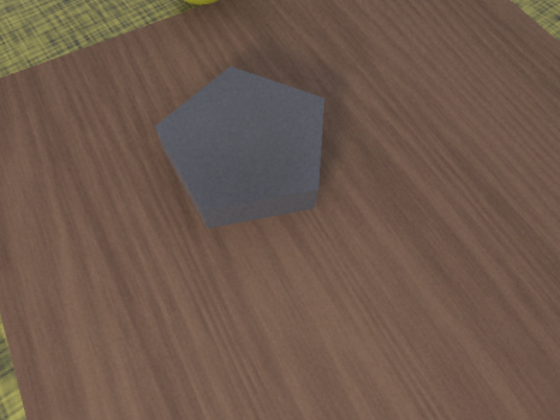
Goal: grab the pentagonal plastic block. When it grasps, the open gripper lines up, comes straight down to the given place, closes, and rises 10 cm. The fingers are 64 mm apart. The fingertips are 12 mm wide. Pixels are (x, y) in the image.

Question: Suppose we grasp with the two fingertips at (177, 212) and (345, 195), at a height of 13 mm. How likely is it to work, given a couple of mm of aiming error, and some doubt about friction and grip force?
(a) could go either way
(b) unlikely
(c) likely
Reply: c
